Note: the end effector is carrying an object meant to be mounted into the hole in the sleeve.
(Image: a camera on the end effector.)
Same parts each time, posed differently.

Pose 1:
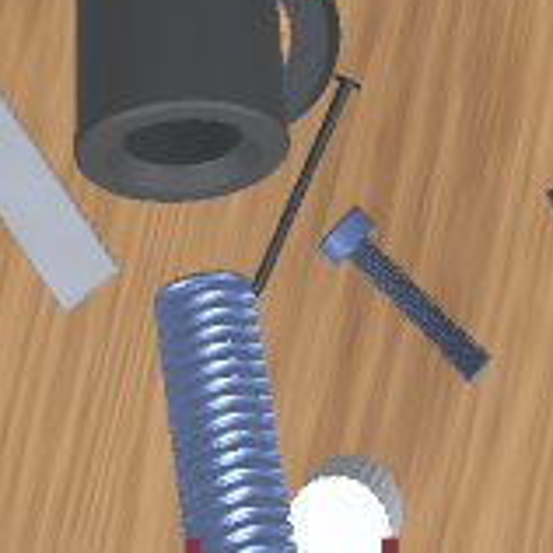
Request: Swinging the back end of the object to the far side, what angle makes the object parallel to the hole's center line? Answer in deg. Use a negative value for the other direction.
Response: 1
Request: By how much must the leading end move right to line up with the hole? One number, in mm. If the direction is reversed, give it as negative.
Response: -1
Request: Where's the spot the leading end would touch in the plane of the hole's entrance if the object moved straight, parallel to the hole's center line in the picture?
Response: (199, 218)

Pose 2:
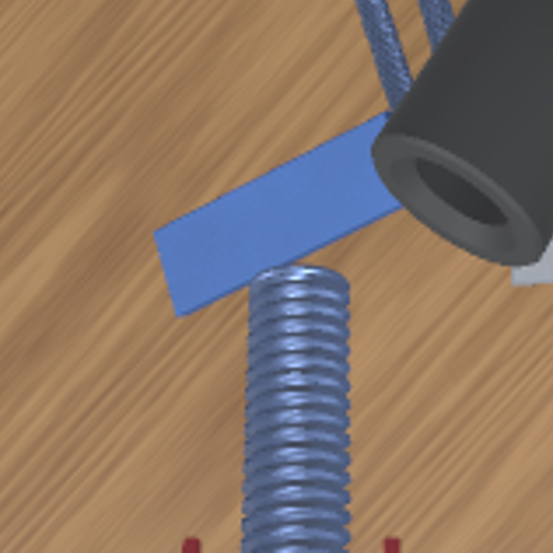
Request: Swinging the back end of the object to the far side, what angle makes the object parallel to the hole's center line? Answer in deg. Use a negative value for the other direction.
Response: 8
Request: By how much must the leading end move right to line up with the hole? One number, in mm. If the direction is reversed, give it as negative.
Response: 7
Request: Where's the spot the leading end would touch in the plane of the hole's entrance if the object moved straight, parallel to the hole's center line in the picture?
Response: (388, 148)
